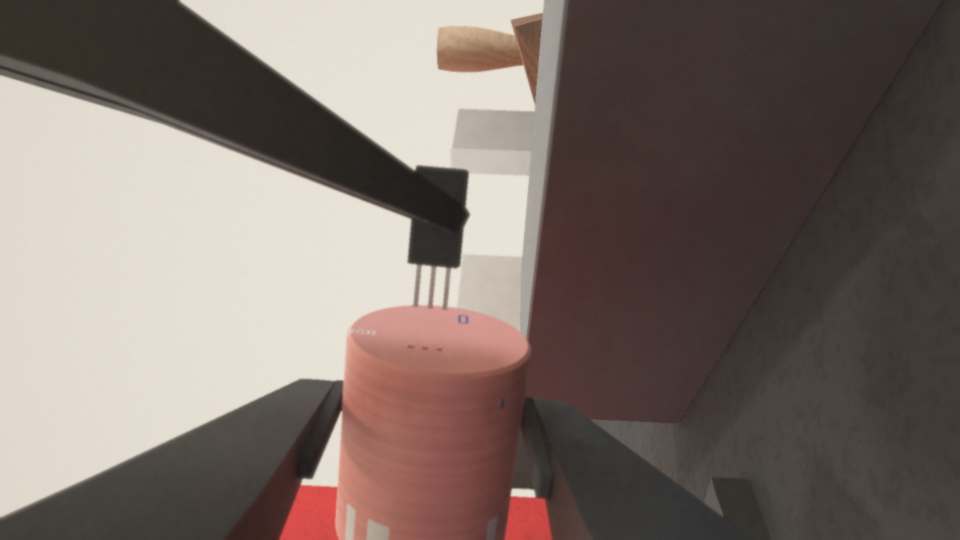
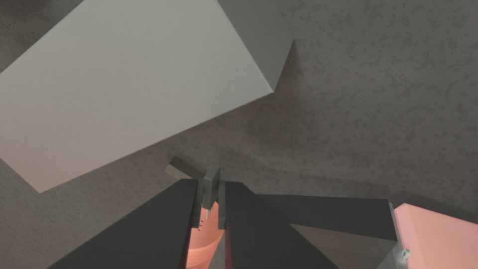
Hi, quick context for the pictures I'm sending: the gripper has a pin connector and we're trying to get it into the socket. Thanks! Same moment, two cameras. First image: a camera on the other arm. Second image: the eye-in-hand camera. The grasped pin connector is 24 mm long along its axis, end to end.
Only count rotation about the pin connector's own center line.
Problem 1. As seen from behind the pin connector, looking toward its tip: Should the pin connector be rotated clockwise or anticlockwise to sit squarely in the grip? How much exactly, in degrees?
anticlockwise, 20°

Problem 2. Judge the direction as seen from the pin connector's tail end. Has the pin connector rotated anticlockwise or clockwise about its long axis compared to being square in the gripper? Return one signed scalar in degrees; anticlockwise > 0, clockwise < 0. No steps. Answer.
-20

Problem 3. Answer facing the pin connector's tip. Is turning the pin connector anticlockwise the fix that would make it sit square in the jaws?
no
